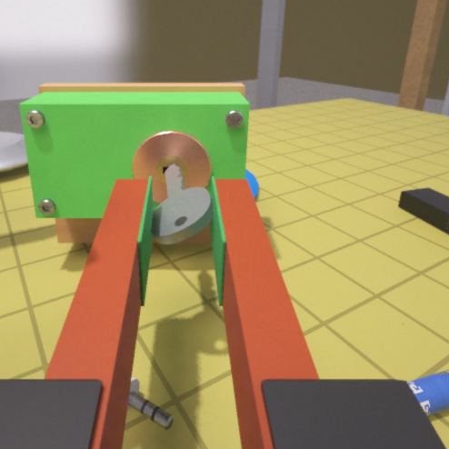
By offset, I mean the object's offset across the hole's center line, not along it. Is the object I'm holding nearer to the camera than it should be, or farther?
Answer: It's nearer than it should be.

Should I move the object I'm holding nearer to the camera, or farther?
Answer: I should move it farther.

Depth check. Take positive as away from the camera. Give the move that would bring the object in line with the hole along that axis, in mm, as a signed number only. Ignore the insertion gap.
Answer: +2.3

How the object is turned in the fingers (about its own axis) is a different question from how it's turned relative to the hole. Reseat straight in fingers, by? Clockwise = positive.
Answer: +27°

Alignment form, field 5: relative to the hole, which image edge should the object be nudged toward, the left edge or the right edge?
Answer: Left edge

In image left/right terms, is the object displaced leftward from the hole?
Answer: No

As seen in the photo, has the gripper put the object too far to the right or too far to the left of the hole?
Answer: It has put it too far to the right.

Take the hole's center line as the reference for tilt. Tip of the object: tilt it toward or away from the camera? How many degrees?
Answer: Away, 4°

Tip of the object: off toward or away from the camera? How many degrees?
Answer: Toward, 4°

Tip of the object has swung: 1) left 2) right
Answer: 1

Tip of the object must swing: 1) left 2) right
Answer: 2

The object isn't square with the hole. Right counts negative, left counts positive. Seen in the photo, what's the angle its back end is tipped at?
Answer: -6°

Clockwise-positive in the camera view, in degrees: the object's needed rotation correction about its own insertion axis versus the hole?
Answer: 27°

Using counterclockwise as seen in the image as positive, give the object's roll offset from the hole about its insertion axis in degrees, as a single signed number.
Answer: 27
